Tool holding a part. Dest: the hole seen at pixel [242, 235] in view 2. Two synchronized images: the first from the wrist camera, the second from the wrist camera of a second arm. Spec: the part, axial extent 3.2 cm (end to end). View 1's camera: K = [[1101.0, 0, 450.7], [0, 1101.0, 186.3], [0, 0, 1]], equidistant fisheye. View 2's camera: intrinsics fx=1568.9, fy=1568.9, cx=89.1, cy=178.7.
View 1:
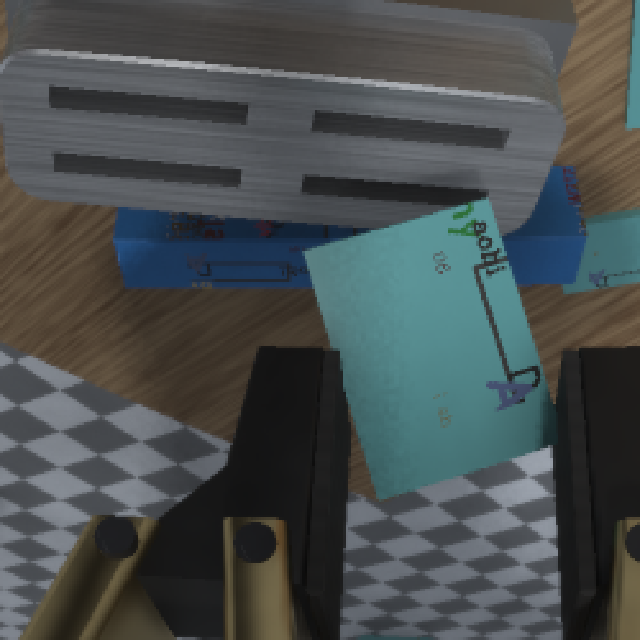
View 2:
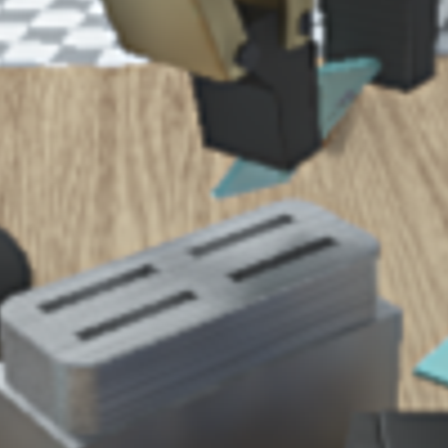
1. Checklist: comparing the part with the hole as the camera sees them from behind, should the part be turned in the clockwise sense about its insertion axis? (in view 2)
Yes

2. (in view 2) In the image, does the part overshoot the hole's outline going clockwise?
No.

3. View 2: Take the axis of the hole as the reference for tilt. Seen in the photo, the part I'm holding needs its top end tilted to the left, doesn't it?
Yes

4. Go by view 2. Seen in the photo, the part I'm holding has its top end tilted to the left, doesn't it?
No

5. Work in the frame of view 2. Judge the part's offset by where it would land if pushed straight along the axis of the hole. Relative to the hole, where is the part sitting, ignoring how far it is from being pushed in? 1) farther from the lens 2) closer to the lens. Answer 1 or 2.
2

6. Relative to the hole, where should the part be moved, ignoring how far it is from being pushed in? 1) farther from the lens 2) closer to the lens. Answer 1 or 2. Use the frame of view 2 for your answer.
1

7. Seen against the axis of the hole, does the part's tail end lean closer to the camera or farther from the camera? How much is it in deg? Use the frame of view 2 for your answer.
closer, 8 degrees

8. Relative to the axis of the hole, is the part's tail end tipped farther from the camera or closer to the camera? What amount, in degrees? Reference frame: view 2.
closer, 8 degrees
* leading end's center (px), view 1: [395, 224]
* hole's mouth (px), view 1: [411, 130]
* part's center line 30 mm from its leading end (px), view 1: [467, 456]
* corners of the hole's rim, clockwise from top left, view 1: [314, 110], [511, 129], [503, 149], [311, 131]
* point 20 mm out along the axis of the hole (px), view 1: [420, 252]
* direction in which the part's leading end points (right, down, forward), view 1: [-0.29, -0.94, 0.16]
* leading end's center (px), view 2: [249, 188]
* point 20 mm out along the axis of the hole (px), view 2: [243, 142]
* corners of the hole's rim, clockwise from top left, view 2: [184, 250], [286, 213], [298, 220], [196, 258]
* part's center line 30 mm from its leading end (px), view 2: [340, 73]
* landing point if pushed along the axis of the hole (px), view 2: [249, 246]
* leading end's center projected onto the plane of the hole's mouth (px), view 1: [392, 151]

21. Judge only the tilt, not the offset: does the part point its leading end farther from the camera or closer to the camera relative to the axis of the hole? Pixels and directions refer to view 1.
closer

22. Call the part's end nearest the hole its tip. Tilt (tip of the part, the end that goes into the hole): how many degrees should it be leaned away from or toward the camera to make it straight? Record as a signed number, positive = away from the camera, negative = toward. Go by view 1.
31°
